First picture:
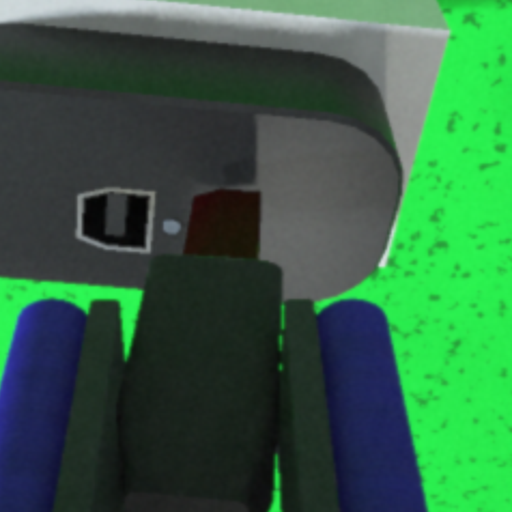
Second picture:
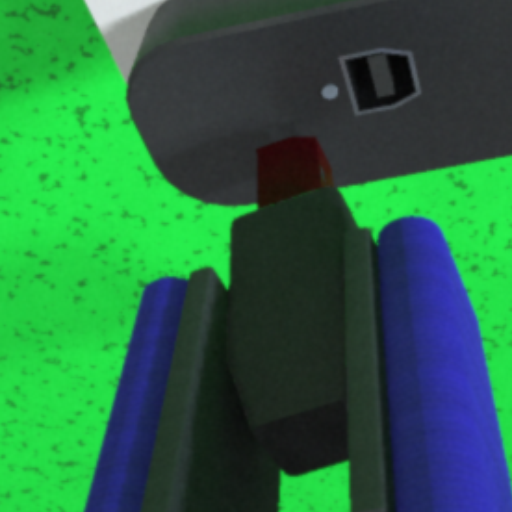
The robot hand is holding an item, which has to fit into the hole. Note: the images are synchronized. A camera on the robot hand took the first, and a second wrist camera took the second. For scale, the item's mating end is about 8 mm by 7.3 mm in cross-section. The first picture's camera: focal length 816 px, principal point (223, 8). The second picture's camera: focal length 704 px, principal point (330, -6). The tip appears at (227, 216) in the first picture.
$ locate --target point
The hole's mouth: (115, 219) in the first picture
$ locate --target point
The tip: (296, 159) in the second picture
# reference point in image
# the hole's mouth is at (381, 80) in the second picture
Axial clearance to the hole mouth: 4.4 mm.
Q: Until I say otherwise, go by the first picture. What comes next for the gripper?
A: Swing the item's back end 5° to the right, pivoting on its tip. Turn it 6° clockwise, as seen from its back end. Move the item 12.5 mm to the left and 6.1 mm further from the camera. Then guide it straight in.
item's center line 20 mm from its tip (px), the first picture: (207, 373)
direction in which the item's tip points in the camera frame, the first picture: [0.09, -0.46, 0.88]
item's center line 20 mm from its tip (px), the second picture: (307, 298)
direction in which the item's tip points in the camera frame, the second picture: [-0.10, -0.49, 0.87]
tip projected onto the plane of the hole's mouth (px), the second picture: (296, 135)
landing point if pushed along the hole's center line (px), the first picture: (227, 188)
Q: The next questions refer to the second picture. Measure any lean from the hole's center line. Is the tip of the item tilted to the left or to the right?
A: The tip is tilted to the left.
